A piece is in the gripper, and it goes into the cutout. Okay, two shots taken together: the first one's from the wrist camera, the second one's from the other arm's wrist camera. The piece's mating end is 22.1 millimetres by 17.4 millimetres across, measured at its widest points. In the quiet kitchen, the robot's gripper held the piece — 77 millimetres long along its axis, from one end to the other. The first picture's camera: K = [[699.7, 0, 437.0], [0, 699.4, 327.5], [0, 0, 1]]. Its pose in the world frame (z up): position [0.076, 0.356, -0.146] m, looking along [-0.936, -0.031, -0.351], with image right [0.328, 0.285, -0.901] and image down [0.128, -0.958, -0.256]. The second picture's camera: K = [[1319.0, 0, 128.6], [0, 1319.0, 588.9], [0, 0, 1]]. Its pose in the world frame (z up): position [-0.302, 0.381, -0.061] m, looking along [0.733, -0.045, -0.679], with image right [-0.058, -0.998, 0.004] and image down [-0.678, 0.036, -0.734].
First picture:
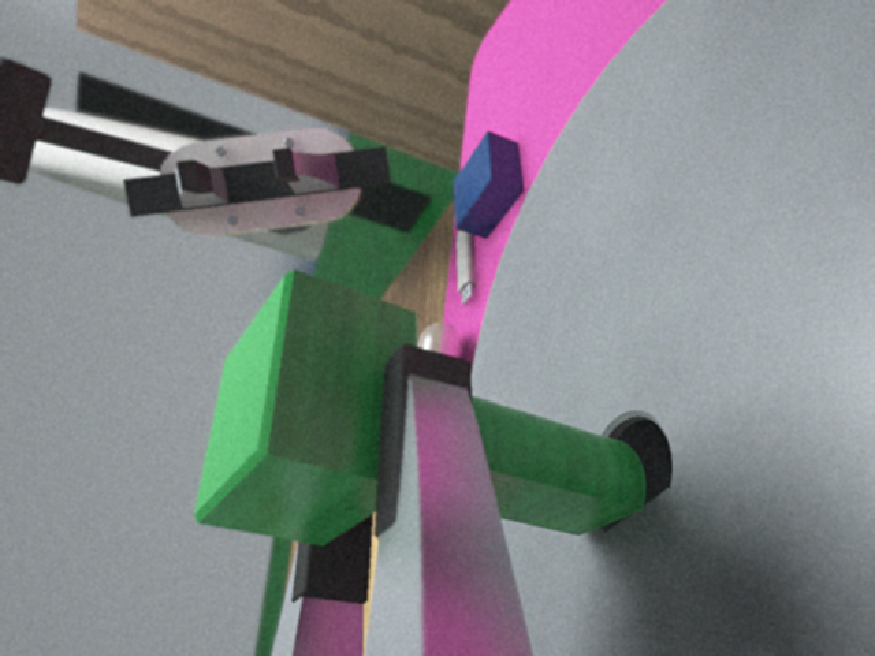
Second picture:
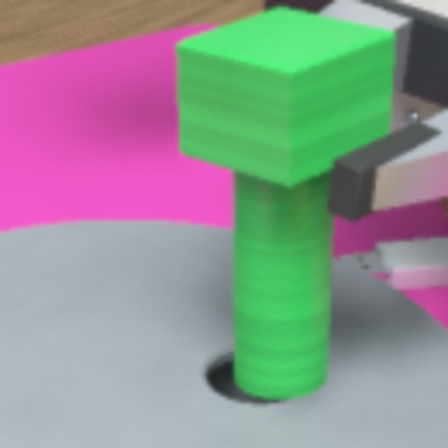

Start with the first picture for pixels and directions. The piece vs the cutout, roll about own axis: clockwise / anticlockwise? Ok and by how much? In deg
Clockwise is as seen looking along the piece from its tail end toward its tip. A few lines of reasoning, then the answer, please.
Across its tip, its midline runs from (599, 453) to (610, 535)
Matched to the cutout, that would run from (596, 455) to (614, 533)
So it's rolled about 6° clockwise
Answer: clockwise, 6°

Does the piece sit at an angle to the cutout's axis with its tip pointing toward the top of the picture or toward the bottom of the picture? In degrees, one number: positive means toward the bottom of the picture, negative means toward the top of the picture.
2

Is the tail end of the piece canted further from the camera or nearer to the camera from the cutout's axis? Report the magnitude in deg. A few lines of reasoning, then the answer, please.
If it were straight, the piece would be seen about 54° from end-on
It's seen about 48° from end-on
Its tail end leans 54 - 48 = 6° nearer to the camera, so its tip points further from the camera
Answer: nearer, 6°

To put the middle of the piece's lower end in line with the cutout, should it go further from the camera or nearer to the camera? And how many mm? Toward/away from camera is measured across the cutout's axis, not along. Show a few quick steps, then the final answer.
The first picture: tip at (604, 493), cutout at (626, 473)
The second picture: tip at (280, 375), cutout at (255, 373)
Let g be the gap along the axis, d the offset away from the first picture's camera, and s the offset downward in the first picture
s ≈ 4.7 mm
In the first picture it looks 3.6 mm out along the axis: 0.79 g + 0.61 d - 0.01 s = 3.6
In the second picture it looks -0.1 mm out along the axis: 0.84 g - 0.51 d + 0.2 s = -0.1
Solving: g = 1.3 mm, d = 4.2 mm
Answer: nearer, 4.2 mm

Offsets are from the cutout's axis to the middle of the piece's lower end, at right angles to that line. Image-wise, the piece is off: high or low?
Low

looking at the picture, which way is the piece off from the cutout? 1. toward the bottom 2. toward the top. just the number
1
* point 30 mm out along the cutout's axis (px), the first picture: (496, 444)
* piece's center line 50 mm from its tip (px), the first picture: (389, 436)
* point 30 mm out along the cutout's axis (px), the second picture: (265, 259)
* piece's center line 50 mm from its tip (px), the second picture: (283, 166)
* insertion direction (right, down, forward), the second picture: [0.00, 0.73, 0.68]
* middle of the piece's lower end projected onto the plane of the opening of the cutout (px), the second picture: (280, 379)
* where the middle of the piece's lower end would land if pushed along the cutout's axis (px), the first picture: (610, 494)

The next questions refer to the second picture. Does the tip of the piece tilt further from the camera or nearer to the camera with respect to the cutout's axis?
nearer

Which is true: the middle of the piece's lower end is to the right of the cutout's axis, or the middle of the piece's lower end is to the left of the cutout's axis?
right

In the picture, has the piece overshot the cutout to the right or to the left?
It has overshot to the right.
